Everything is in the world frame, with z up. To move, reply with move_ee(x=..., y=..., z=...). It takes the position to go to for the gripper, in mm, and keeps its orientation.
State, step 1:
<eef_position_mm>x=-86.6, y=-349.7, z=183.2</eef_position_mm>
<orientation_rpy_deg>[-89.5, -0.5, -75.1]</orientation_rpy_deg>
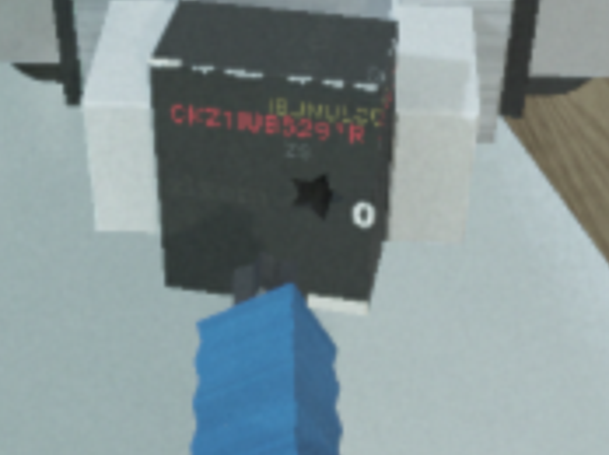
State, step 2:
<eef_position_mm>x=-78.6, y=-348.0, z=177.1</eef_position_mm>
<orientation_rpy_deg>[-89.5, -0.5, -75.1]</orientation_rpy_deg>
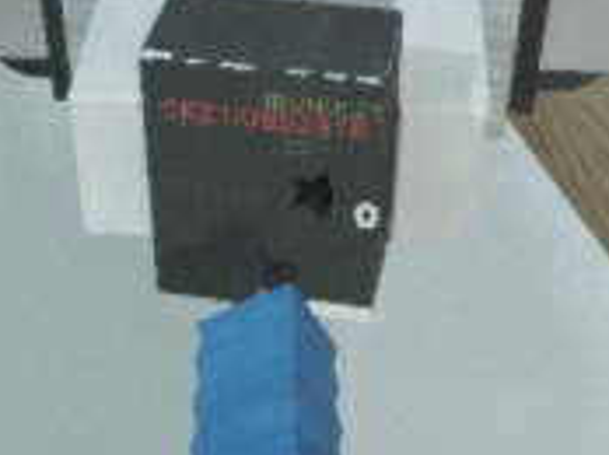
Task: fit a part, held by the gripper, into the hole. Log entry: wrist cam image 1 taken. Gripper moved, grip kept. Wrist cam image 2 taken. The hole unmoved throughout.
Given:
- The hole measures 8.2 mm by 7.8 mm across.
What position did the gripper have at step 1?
x=-86.6, y=-349.7, z=183.2
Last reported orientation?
[-89.5, -0.5, -75.1]
